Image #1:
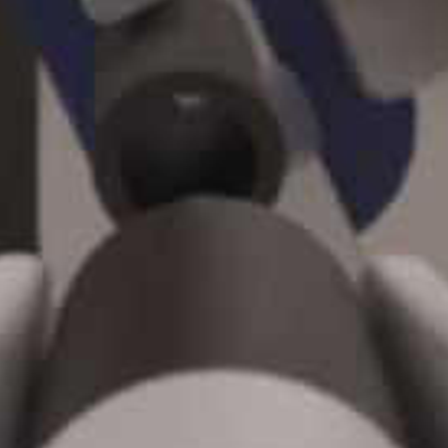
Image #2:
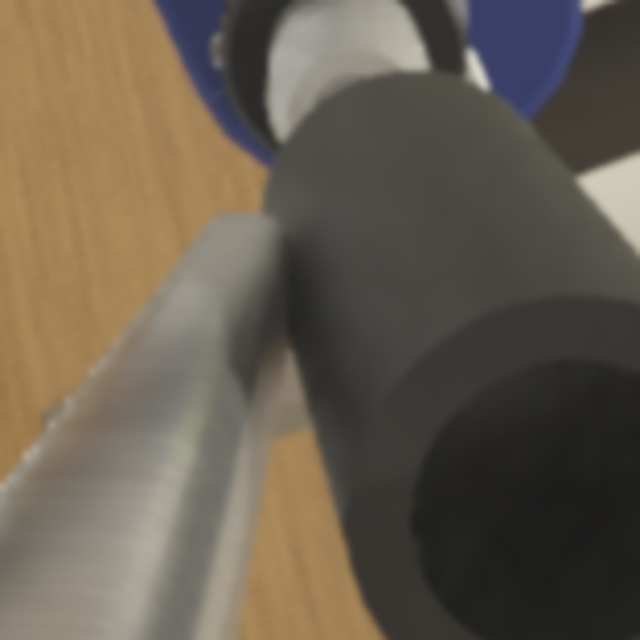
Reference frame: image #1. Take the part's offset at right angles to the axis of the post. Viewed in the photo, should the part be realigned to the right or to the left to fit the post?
Right

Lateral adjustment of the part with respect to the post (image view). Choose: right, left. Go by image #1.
Right

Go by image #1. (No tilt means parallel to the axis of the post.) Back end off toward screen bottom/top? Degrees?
Toward screen top, 4°

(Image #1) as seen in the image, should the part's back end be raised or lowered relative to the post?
it should be lowered.

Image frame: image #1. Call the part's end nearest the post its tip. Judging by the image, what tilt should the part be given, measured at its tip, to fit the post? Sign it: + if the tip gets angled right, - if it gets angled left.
-2°

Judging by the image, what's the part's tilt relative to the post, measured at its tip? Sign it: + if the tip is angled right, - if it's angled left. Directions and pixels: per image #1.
2°

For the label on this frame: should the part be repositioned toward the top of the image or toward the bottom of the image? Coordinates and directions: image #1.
Bottom

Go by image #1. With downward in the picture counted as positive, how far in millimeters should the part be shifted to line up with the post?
+1.9 mm

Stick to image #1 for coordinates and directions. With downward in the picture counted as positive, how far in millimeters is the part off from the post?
-1.9 mm
